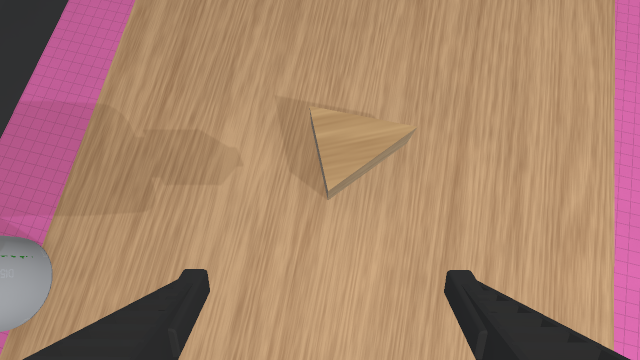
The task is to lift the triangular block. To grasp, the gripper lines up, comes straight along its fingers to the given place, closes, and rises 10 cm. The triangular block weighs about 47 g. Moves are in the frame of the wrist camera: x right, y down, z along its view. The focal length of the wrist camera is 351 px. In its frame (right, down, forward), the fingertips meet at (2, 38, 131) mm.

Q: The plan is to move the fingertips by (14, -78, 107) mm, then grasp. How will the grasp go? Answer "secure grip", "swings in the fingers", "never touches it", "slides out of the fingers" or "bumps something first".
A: never touches it
